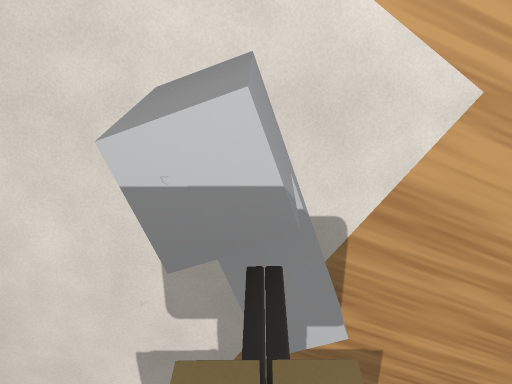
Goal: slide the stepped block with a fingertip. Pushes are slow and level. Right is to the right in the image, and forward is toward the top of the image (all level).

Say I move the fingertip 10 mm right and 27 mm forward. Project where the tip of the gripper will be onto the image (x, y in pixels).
(311, 203)

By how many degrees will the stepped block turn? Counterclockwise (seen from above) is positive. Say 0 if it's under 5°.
9
